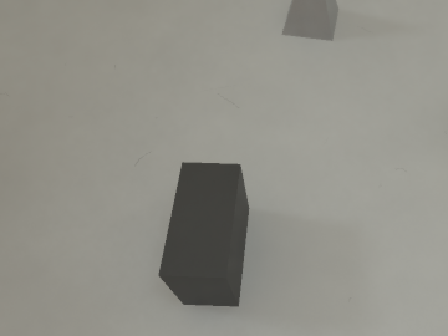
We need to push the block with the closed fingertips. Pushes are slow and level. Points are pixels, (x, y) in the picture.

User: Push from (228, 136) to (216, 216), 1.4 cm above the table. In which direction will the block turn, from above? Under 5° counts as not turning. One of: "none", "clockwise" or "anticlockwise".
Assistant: none
